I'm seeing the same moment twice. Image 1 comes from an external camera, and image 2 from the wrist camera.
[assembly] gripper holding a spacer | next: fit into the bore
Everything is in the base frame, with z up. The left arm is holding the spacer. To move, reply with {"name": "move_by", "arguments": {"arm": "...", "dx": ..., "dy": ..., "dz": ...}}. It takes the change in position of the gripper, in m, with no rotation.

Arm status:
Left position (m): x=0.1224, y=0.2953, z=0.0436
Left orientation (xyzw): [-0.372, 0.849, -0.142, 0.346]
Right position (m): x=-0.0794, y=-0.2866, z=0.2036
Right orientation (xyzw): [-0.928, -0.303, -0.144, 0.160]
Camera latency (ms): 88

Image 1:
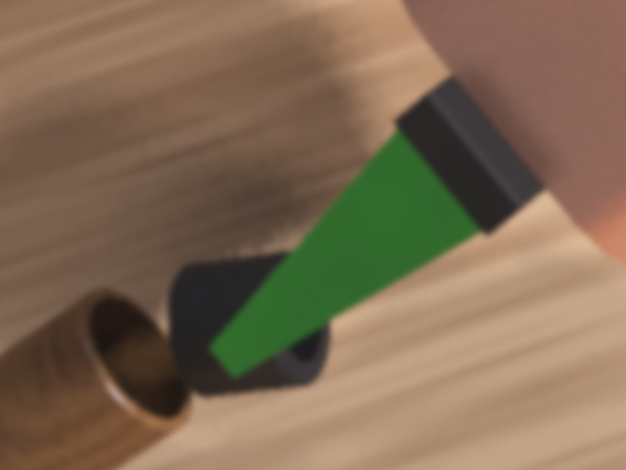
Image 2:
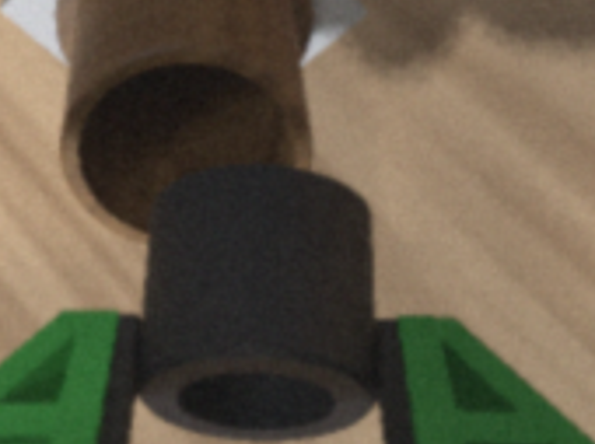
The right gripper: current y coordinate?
-0.2866

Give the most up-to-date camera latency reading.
88 ms
